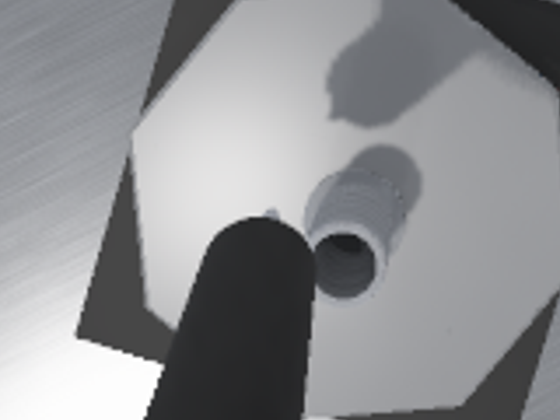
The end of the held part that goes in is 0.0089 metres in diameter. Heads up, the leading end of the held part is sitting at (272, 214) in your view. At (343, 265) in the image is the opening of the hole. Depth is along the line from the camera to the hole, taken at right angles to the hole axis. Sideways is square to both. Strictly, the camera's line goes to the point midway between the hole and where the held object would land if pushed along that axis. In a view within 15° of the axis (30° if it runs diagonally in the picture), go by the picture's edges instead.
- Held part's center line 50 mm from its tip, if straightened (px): (193, 368)

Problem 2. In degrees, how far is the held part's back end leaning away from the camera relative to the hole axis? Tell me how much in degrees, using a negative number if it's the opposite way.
+1

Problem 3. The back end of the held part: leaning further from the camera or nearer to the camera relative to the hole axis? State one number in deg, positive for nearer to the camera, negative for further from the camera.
-1
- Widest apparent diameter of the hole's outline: 68 px
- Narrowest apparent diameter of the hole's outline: 66 px

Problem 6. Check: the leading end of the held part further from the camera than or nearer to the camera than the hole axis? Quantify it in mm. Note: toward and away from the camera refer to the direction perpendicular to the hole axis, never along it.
Nearer, 5 mm
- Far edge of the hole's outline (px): (331, 297)
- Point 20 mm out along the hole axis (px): (329, 319)

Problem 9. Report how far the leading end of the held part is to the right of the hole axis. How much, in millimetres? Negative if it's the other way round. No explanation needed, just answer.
-12
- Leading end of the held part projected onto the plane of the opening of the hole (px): (278, 202)
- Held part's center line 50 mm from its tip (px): (232, 390)
